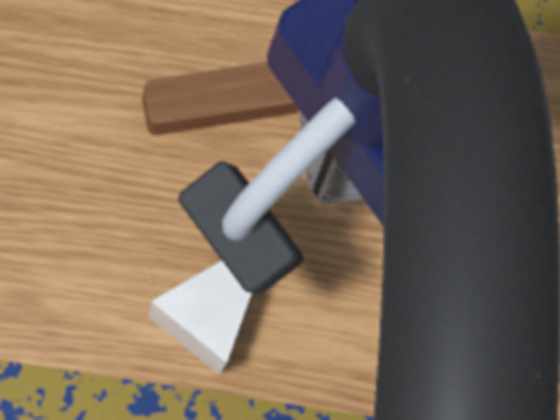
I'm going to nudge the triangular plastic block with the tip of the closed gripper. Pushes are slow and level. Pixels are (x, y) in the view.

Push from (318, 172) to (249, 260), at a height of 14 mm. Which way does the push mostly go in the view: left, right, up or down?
down

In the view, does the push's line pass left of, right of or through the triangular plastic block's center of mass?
Through it

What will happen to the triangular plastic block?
It slides along with almost no turn.
